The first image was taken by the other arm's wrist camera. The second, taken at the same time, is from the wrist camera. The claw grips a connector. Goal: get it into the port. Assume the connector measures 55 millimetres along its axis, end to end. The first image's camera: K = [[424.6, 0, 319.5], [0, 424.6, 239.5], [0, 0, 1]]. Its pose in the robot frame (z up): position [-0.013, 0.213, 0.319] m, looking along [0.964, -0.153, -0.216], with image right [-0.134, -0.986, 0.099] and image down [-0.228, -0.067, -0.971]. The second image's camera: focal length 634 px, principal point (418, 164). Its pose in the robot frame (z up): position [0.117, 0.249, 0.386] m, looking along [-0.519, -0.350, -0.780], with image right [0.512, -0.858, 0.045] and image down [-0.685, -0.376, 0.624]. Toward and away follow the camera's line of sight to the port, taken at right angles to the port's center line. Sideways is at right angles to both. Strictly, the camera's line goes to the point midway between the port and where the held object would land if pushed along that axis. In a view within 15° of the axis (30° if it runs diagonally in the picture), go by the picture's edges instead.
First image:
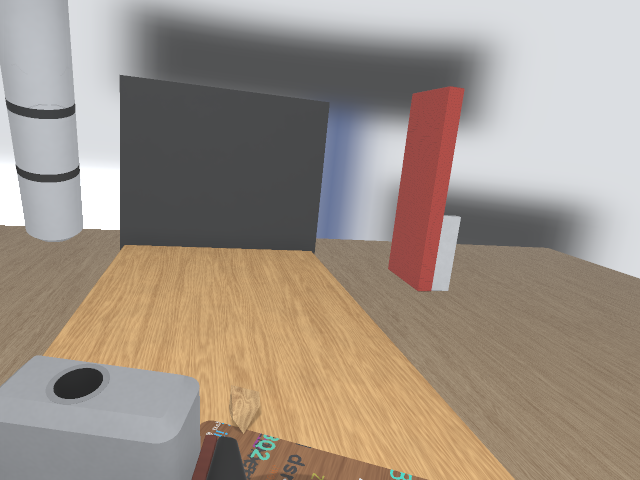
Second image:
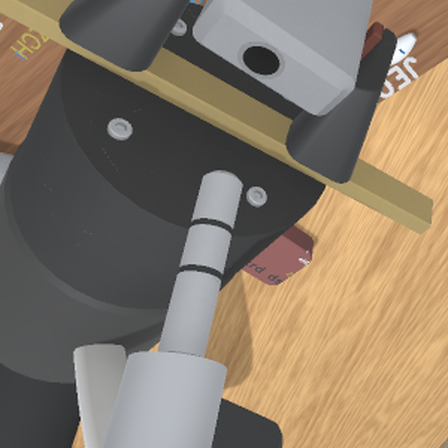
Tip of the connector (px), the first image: (56, 232)
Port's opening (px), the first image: (78, 382)
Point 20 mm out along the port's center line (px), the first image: (61, 273)
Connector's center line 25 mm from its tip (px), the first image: (32, 24)
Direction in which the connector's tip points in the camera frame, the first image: [-0.23, 0.82, 0.53]
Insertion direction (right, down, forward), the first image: [-0.11, 0.91, 0.40]
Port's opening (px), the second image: (261, 60)
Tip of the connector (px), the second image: (224, 177)
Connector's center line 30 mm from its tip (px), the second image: (178, 363)
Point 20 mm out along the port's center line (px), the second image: (233, 135)
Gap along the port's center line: 27.3 mm
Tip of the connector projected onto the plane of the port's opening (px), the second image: (263, 70)
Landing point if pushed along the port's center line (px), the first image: (81, 392)
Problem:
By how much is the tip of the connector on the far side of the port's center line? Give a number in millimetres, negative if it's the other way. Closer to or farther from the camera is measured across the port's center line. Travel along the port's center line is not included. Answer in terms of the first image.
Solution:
-2.4
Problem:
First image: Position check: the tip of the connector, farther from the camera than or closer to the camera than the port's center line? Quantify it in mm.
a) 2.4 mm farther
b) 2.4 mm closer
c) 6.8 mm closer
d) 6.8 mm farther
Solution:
b
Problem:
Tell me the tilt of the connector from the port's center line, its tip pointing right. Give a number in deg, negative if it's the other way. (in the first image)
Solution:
-2
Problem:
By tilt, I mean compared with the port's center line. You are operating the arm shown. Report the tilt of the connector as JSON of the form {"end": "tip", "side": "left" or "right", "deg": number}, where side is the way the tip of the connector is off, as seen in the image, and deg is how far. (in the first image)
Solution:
{"end": "tip", "side": "left", "deg": 2}
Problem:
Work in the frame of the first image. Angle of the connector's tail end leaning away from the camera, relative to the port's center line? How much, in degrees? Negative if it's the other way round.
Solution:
-11
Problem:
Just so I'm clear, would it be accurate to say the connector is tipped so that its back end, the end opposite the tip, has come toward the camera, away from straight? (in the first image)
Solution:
Yes
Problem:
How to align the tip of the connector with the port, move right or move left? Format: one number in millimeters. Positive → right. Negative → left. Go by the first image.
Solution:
-0.2
